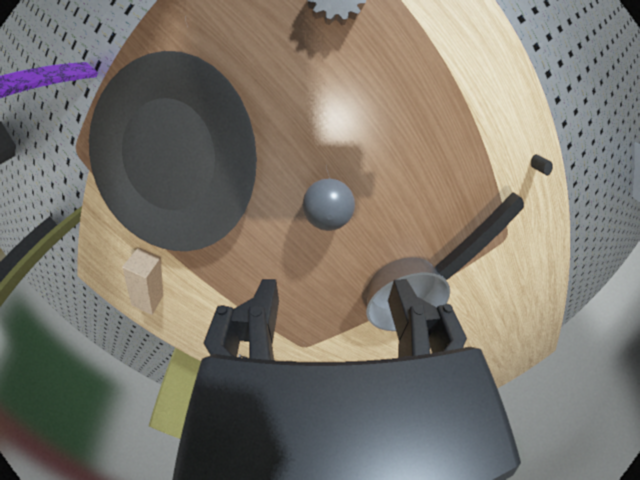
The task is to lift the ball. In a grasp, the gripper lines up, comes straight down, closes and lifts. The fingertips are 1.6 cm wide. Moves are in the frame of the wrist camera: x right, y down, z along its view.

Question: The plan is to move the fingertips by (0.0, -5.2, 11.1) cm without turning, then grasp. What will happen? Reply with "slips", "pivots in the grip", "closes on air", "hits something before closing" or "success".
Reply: success
